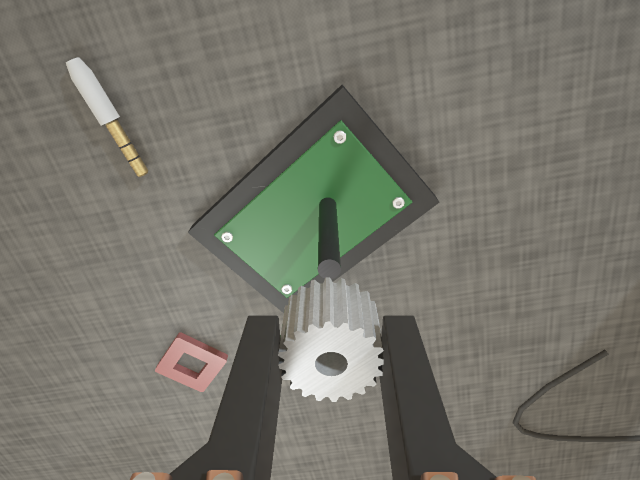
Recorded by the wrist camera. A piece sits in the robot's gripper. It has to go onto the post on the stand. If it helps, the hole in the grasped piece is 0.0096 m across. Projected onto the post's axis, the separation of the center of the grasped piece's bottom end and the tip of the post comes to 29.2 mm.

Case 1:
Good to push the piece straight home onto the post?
Yes. It's lined up and straight, so guide it straight on.
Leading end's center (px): (330, 316)
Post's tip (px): (329, 269)
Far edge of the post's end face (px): (329, 279)
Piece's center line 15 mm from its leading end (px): (331, 347)
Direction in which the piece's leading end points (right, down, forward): [0.01, -0.48, 0.88]
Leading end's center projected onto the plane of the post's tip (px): (329, 269)
